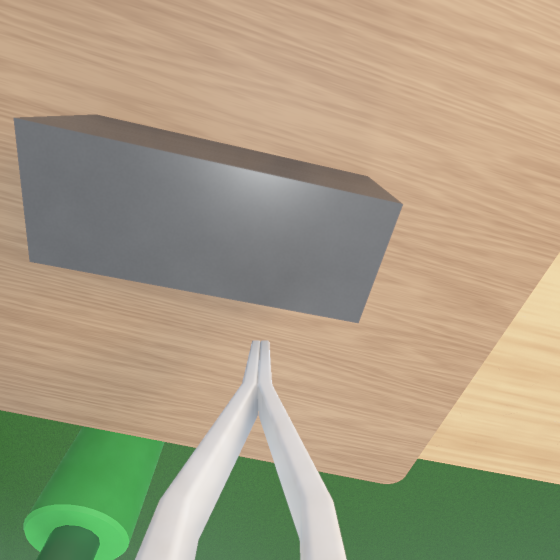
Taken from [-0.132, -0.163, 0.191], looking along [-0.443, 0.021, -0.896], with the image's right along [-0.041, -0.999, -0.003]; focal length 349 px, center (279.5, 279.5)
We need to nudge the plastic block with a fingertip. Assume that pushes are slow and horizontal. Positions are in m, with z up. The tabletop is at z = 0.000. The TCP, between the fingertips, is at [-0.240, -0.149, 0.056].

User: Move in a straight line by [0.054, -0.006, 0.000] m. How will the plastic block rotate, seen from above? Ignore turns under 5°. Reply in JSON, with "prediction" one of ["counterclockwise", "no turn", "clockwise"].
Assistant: {"prediction": "counterclockwise"}

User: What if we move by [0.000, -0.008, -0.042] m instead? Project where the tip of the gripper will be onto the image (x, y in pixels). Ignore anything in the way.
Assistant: [278, 311]

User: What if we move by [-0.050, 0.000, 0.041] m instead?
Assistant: [263, 505]
